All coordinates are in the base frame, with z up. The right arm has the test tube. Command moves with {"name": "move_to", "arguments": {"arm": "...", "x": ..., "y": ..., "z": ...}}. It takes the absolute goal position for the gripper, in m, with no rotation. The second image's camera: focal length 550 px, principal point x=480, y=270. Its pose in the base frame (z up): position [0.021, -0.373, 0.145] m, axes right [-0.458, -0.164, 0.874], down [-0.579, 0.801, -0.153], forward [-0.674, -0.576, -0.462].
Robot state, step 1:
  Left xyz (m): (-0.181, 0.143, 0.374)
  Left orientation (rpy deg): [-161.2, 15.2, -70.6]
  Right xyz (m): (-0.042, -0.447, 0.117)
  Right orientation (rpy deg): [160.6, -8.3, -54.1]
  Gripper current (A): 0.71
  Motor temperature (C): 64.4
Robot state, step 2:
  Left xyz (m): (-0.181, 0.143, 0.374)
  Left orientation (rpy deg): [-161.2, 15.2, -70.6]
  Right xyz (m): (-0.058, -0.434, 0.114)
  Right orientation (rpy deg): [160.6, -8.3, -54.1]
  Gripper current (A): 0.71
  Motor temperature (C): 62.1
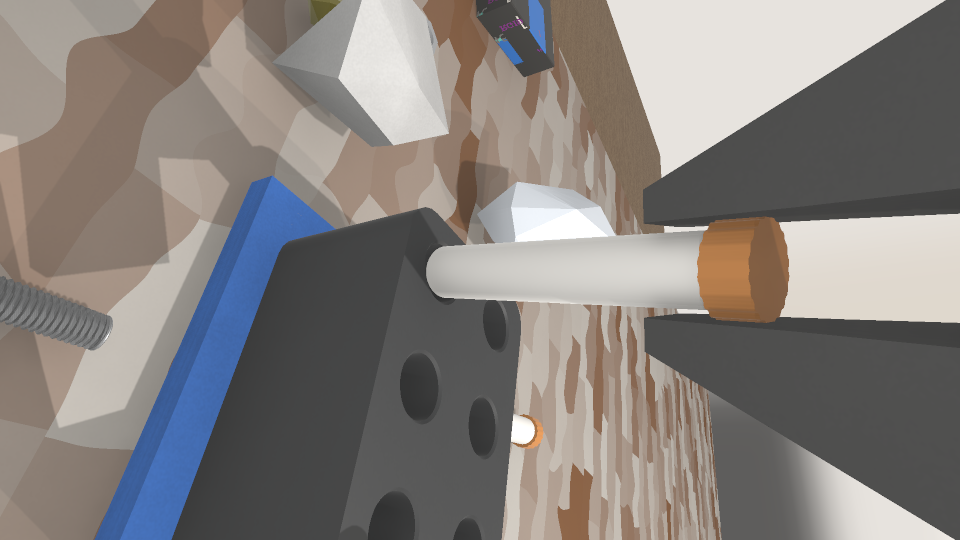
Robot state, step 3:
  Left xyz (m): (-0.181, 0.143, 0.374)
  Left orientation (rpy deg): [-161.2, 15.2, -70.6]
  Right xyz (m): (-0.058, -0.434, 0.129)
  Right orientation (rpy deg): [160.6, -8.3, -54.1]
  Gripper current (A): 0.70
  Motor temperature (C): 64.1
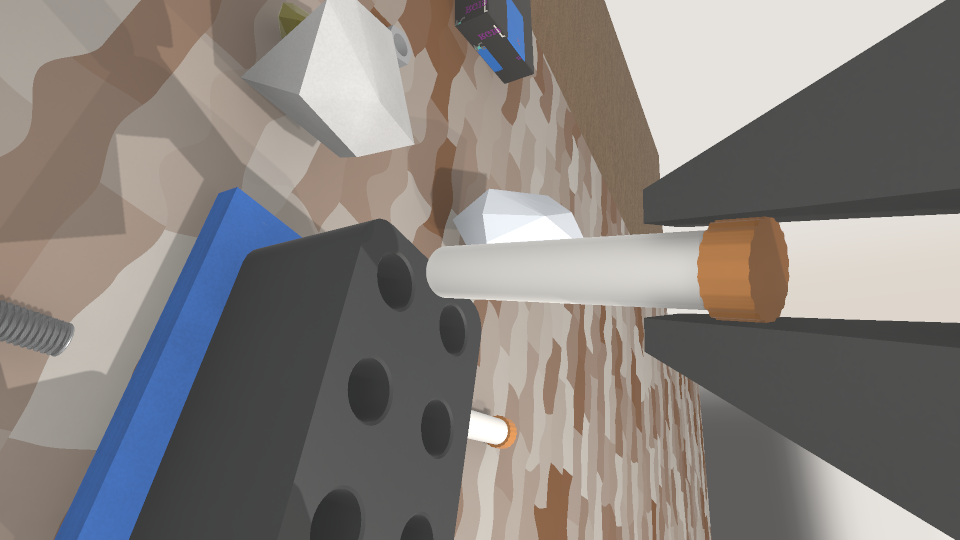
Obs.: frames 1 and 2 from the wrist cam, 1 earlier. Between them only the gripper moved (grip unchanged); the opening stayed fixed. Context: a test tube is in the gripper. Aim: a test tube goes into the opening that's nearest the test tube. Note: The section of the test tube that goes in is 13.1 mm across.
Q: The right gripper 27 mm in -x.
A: {"name": "move_to", "arguments": {"arm": "right", "x": -0.085, "y": -0.434, "z": 0.129}}
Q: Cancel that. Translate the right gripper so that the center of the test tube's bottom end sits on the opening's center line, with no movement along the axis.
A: {"name": "move_to", "arguments": {"arm": "right", "x": -0.060, "y": -0.436, "z": 0.129}}
